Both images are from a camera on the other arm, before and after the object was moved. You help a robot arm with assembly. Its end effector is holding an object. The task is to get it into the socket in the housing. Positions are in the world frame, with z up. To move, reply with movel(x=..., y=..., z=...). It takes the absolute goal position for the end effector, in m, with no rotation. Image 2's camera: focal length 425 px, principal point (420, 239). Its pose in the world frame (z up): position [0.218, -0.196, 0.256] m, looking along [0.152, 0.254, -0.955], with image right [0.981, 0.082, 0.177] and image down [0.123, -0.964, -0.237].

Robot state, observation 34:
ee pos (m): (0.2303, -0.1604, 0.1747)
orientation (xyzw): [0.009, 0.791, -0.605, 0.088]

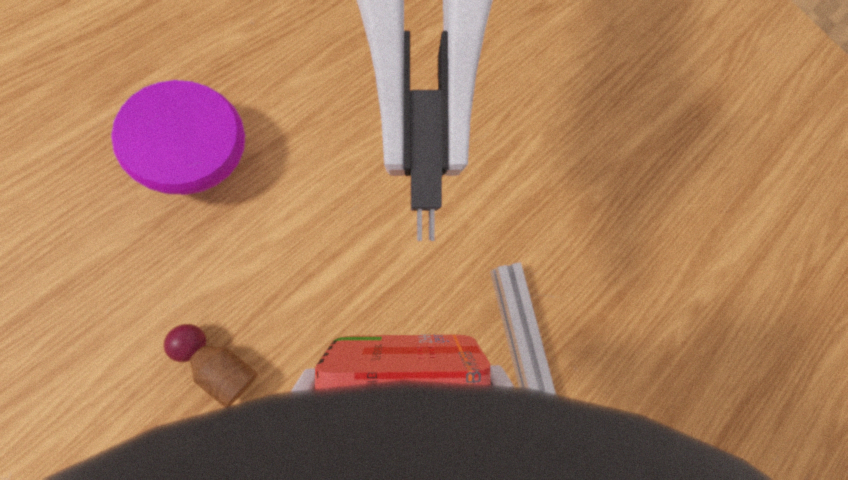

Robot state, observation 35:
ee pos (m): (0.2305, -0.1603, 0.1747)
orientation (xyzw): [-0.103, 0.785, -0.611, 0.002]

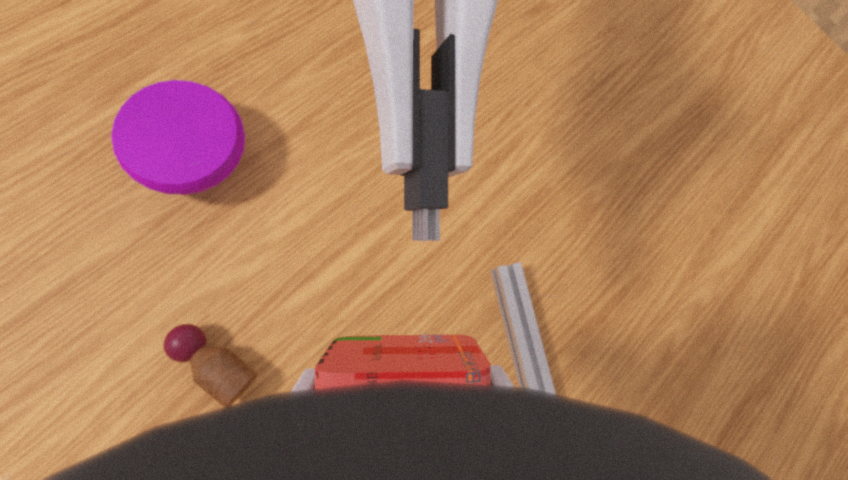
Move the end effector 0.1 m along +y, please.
movel(x=0.2305, y=-0.0603, z=0.1747)
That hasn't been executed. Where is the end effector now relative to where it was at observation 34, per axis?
(0.0002, 0.0001, 0.0000)
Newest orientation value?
[-0.103, 0.785, -0.611, 0.002]
